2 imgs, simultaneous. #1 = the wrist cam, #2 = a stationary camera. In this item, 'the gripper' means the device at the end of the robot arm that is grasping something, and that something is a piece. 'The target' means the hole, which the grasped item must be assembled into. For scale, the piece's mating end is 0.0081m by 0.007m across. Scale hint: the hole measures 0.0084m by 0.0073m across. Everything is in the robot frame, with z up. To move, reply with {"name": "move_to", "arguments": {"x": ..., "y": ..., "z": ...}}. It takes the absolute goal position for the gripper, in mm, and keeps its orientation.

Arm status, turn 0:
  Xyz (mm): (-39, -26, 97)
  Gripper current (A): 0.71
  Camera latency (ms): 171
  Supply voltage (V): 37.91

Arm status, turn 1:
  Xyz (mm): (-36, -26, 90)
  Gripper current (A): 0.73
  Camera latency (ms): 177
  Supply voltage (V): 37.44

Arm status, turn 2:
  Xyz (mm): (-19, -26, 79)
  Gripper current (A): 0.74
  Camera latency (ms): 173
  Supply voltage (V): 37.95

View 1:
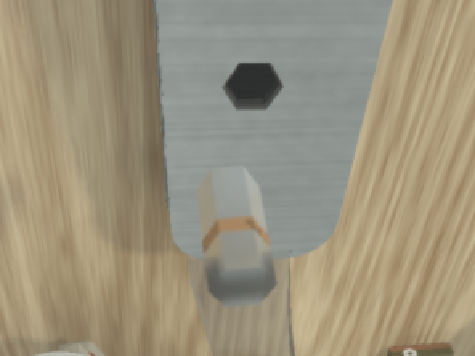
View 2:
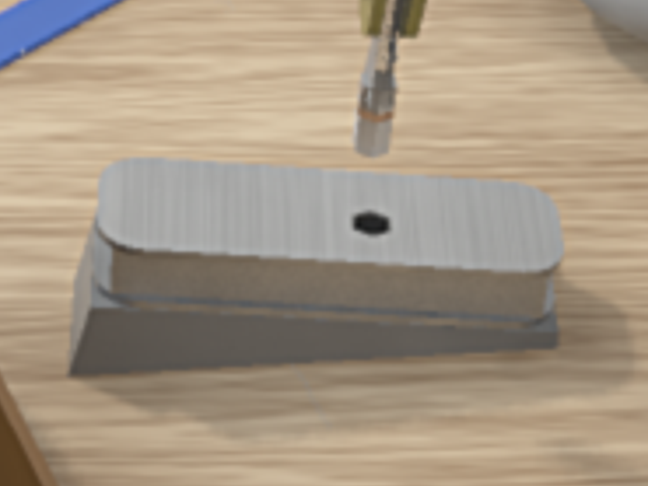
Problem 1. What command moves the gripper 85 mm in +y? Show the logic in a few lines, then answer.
Now at (-19, -26, 79)
Move by (0, 85, 0)
x: -19 + 0 = -19
y: -26 + 85 = 59
z: 79 + 0 = 79
Final answer: {"name": "move_to", "arguments": {"x": -19, "y": 59, "z": 79}}
